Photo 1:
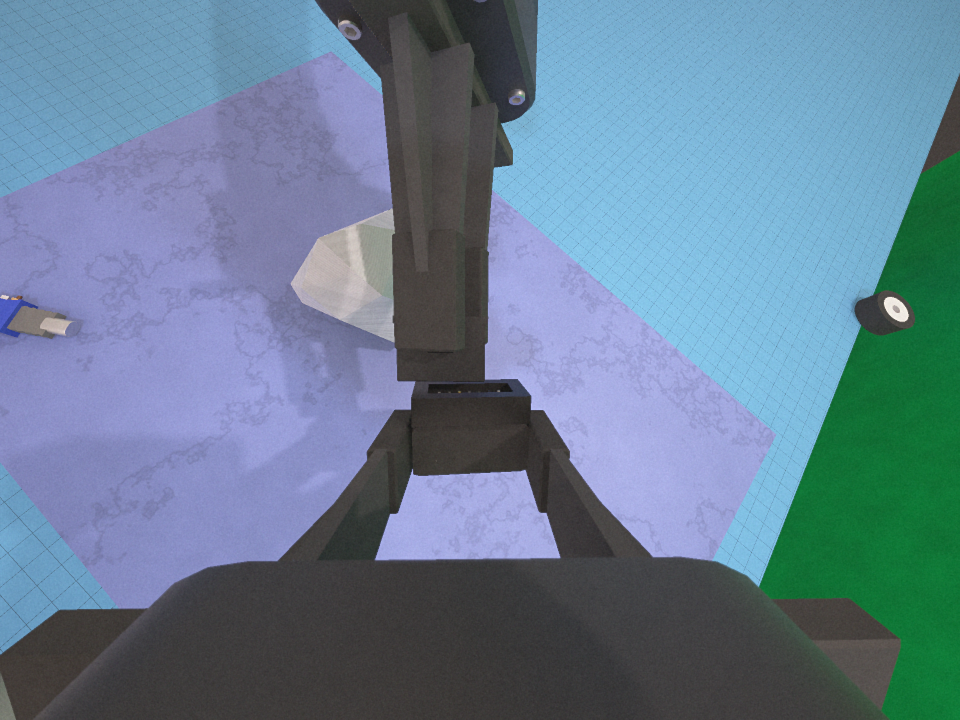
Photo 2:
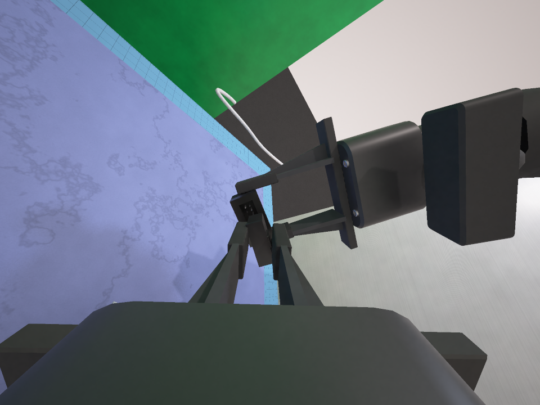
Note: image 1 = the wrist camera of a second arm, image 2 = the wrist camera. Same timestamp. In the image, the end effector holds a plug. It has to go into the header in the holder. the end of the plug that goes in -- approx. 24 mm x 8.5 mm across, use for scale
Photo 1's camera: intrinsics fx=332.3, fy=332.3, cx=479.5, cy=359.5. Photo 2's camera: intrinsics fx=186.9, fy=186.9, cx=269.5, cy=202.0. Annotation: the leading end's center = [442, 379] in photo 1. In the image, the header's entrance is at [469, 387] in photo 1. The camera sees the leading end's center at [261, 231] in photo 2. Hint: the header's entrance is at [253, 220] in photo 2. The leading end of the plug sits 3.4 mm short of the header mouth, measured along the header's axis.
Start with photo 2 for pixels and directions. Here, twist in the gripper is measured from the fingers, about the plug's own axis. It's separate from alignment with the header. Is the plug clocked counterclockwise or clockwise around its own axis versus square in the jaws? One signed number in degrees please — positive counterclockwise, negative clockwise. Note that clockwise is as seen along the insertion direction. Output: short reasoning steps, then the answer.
Across its leading end, its midline runs from [254, 233] to [267, 230]
Square in the fingers, that would run from [254, 231] to [267, 232]
So it's rolled about 19° counterclockwise
Final answer: 19
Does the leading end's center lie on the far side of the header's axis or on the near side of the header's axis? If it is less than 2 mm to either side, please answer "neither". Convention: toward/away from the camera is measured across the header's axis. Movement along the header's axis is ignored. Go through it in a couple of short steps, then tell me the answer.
Photo 2: leading end at [261, 231], header at [253, 220]
Photo 1: leading end at [442, 379], header at [469, 387]
Let g be the gap along the axis, d the offset away from photo 2's camera, and s the offset to the right in photo 2
s ≈ 3.8 mm
In photo 2 it looks 7.8 mm out along the axis: 0.29 g + 0.96 d - 0.05 s = 7.8
In photo 1 it looks 2.4 mm out along the axis: 0.95 g + 0.04 d - 0.29 s = 2.4
Solving: g = 3.4 mm, d = 7.3 mm
Final answer: far side
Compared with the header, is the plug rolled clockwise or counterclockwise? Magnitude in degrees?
clockwise, 6°
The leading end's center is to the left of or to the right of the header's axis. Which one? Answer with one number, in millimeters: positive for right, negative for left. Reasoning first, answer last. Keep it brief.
Leading end at [261, 231], header at [253, 220]
Gap along the axis ≈ 3.4 mm
Pushed straight in, it lands at [260, 230]
Its miss has a component of 5.9 px right
Scale that way ≈ 1.57 px/mm
Offset = 5.9 / 1.57 = 3.8 mm
Final answer: 3.8
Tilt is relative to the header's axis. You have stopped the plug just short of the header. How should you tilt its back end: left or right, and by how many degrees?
Right, 5°
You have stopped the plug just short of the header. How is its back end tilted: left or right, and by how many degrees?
Left, 5°
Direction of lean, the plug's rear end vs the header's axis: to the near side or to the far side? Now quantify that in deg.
far side, 1°
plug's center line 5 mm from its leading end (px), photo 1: [442, 361]
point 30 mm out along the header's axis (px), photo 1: [470, 284]
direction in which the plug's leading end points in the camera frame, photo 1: [-0.01, 0.99, 0.12]
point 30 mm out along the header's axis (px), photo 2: [255, 238]
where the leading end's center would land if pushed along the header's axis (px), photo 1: [442, 390]
